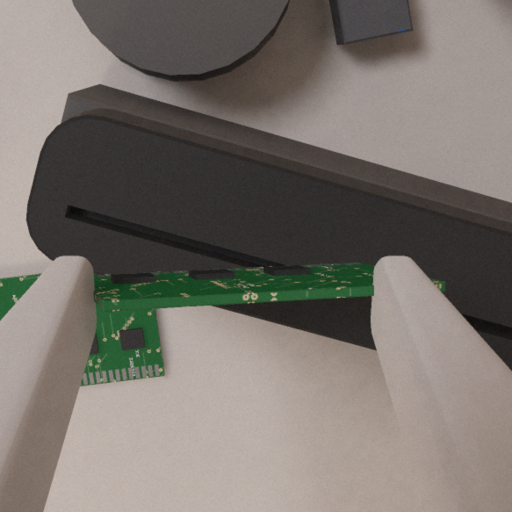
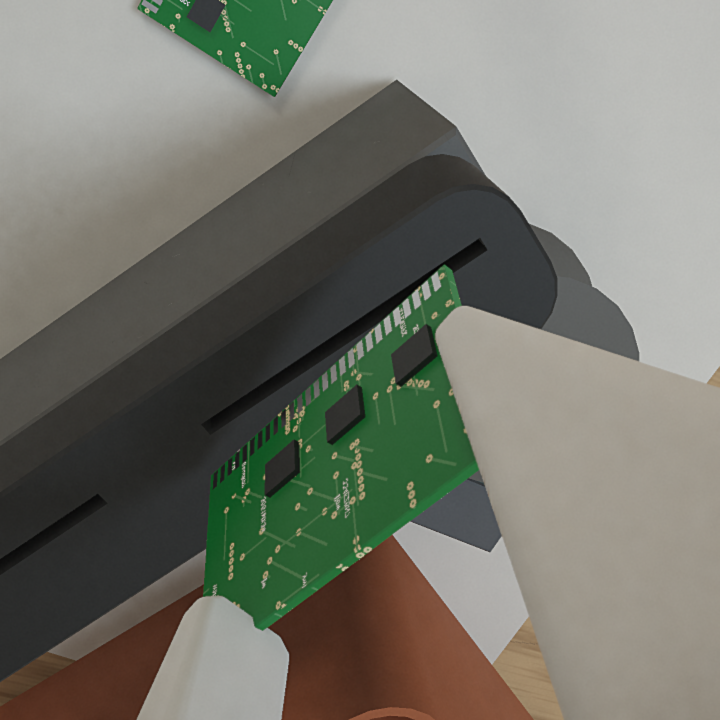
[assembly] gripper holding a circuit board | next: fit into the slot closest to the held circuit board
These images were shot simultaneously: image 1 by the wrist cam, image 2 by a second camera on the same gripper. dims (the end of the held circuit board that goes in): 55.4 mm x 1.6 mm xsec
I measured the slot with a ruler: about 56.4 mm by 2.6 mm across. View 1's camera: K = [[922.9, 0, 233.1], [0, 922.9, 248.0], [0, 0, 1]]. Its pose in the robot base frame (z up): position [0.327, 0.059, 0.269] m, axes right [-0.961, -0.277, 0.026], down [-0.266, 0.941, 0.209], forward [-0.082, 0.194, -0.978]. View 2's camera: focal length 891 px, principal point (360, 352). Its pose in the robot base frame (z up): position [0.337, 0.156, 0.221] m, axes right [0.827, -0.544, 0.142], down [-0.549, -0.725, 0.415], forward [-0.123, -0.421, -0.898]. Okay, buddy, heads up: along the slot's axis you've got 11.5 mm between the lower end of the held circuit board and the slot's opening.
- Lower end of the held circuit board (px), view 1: (224, 272)
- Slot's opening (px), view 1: (201, 248)
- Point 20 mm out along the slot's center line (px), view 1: (200, 271)
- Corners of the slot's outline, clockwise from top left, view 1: (67, 204), (335, 278), (331, 290), (64, 217)
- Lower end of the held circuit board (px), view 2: (321, 380)
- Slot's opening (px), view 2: (341, 338)
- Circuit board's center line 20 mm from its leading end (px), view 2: (327, 477)
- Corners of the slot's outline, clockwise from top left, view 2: (200, 424), (480, 237), (487, 250), (210, 435)
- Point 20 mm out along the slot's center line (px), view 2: (358, 393)
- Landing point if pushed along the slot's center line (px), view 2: (314, 350)
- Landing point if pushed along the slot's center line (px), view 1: (223, 259)

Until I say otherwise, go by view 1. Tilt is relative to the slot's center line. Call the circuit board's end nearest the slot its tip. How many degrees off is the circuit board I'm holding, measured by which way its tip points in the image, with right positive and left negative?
-14°

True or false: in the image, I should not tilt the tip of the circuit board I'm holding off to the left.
True

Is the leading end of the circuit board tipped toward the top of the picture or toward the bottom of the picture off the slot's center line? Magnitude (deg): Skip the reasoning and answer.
Down, 7 degrees

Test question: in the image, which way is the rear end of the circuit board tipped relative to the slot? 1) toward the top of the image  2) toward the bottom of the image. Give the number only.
1

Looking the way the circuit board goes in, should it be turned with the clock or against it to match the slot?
With it

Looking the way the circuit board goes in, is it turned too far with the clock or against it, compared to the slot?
Against it

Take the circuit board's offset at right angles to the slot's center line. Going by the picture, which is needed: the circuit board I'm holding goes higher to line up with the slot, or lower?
higher

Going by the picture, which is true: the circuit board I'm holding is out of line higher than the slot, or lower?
lower
